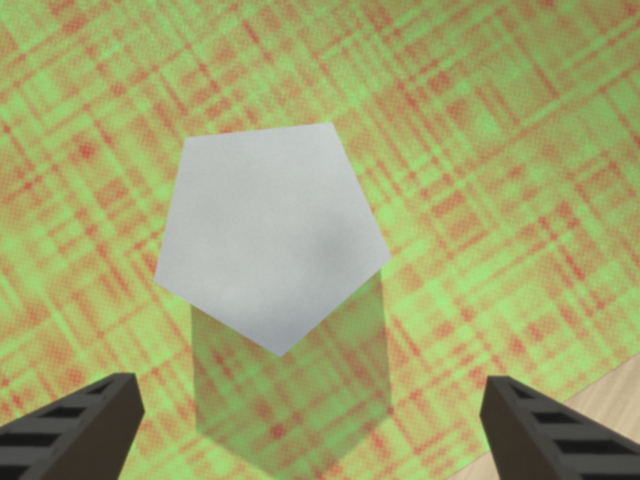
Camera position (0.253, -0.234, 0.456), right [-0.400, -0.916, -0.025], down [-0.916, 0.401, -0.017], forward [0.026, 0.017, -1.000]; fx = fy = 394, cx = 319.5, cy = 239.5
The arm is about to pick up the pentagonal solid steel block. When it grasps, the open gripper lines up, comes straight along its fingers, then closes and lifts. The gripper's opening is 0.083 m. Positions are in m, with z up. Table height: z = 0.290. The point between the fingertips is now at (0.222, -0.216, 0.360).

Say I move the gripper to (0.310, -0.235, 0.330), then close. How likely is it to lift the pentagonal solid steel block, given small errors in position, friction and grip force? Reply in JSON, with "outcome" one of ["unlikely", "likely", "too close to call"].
{"outcome": "unlikely"}

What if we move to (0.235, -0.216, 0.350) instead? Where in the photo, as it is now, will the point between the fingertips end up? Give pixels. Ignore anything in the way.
(293, 336)

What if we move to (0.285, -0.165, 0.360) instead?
(24, 241)

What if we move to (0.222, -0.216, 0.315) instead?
(316, 347)

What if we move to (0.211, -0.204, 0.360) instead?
(285, 454)
